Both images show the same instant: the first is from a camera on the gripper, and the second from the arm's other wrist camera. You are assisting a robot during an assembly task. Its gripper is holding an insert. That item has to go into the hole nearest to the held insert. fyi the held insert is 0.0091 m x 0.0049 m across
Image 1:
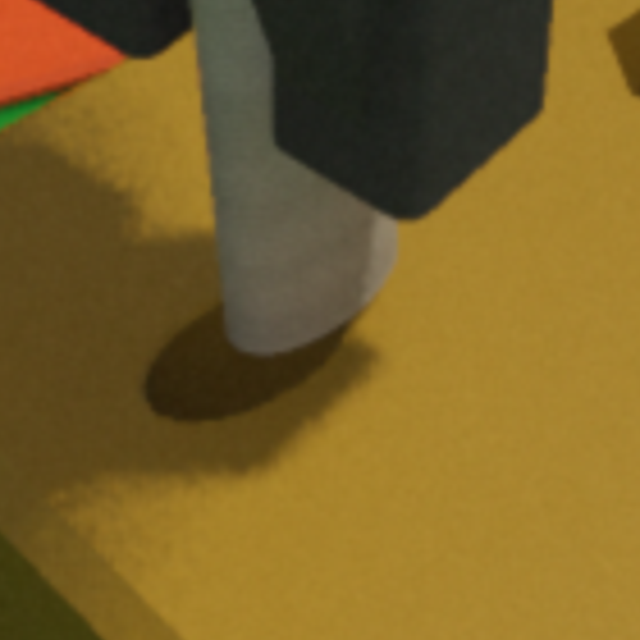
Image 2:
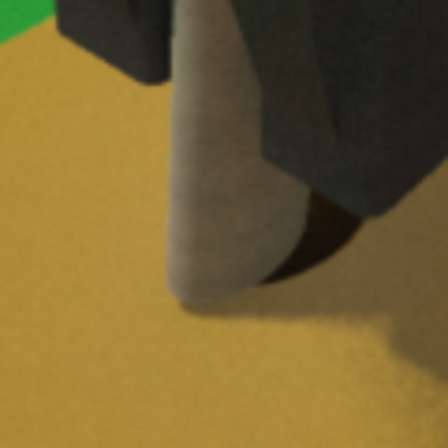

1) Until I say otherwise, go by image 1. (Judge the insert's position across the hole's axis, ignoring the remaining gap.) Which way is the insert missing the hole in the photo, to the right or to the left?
It's missing it to the right.
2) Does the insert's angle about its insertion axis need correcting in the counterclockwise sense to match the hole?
No.
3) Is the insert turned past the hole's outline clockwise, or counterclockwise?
counterclockwise
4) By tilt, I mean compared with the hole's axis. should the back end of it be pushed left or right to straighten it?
right
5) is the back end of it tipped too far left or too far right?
left
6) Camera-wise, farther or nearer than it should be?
Farther
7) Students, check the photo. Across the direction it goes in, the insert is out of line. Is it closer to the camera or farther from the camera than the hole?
Farther
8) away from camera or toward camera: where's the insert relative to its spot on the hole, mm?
away from camera, 2.2 mm
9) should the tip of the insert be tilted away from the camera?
yes
